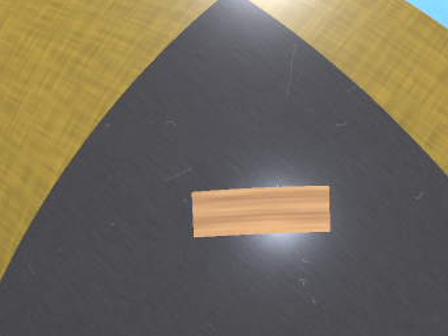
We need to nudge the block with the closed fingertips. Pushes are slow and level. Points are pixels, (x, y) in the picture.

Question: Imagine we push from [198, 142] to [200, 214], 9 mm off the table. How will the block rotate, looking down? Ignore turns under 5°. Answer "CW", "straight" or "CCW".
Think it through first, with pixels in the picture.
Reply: In the picture, it goes mostly down.
The center of mass is at [261, 211].
The push's line passes left of the center of mass.
Pushing down, left of the center of mass, turns it counterclockwise.
Answer: CCW
